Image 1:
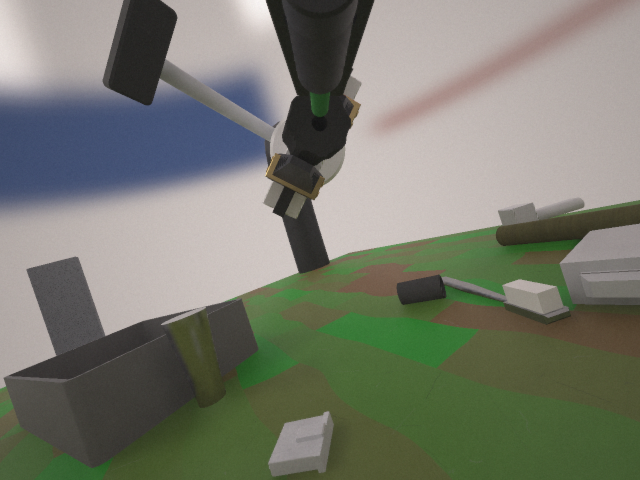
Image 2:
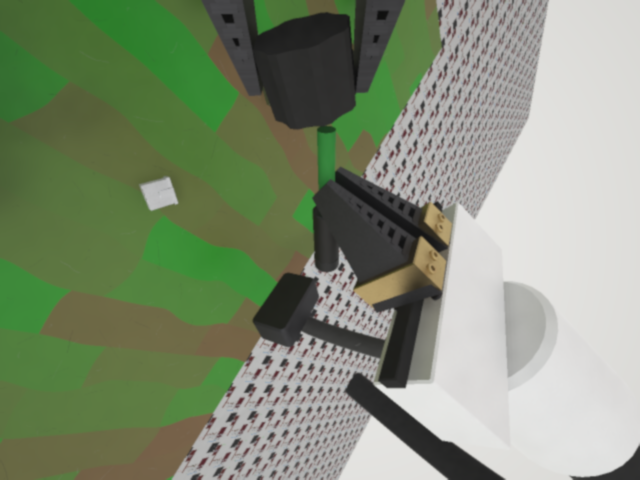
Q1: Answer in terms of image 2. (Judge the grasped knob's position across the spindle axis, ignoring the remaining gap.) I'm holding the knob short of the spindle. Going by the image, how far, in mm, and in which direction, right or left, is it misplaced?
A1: 4.1 mm, left

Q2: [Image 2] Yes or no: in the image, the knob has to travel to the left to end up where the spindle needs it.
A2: No

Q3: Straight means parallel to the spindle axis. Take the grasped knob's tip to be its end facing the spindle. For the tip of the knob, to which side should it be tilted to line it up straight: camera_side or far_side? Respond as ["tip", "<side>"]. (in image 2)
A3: ["tip", "camera_side"]

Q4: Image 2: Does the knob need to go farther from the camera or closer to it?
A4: Closer to the camera, by 1.7 mm.

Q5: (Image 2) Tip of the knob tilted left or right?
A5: Right

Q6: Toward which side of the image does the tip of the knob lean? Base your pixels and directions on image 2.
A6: Right

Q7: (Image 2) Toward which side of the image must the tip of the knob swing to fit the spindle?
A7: Left
